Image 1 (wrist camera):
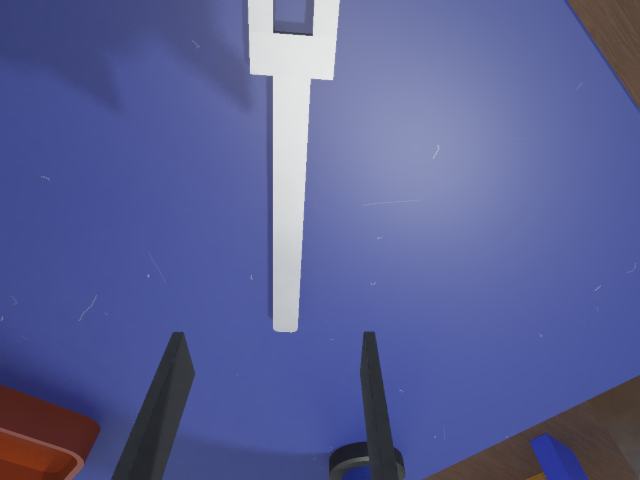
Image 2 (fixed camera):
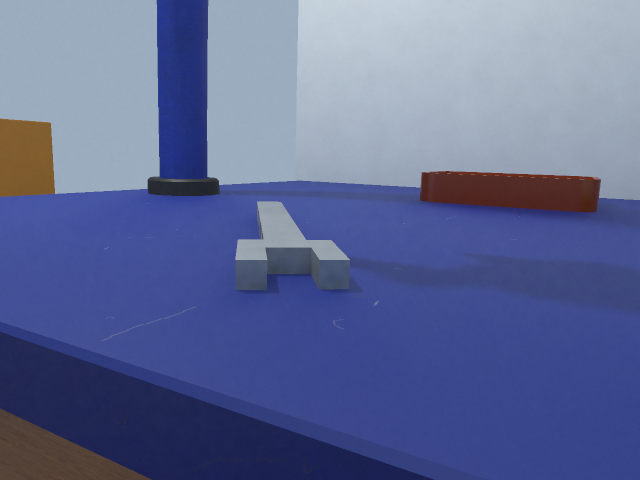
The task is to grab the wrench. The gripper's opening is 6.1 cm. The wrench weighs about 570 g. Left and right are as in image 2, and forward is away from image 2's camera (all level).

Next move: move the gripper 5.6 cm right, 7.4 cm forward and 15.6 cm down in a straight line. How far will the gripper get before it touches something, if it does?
About 17.3 cm
